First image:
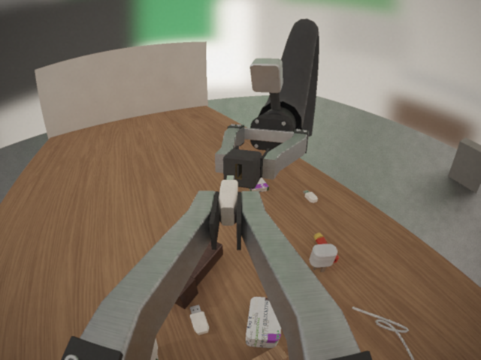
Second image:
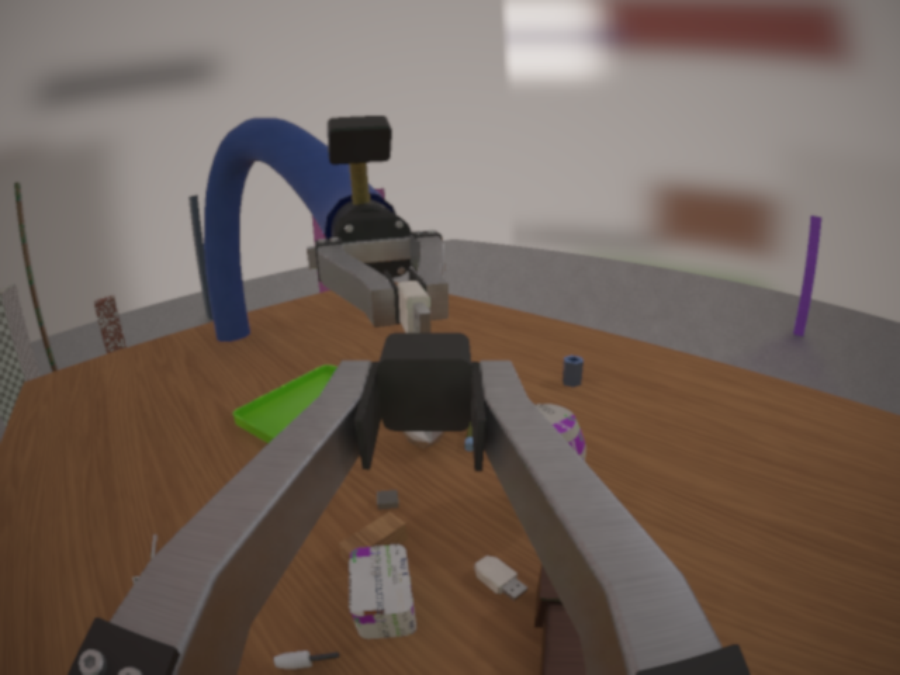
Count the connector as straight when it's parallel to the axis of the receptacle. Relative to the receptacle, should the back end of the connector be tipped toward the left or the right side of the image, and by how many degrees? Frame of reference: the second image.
Toward the right side, 17 degrees
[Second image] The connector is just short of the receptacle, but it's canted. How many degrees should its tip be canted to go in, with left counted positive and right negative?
+17°
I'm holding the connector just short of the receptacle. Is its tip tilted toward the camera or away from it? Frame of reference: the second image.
Toward the camera.
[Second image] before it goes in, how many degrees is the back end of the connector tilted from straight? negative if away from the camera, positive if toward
-3°
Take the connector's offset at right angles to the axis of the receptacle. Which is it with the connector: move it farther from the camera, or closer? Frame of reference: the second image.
Move it farther from the camera, 1.3 mm.
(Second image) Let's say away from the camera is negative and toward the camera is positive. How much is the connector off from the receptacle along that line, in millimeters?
+1.3 mm
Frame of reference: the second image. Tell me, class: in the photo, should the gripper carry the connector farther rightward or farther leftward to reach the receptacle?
It should carry it farther rightward.
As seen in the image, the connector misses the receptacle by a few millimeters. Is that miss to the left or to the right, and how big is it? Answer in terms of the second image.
To the left, 2.4 mm
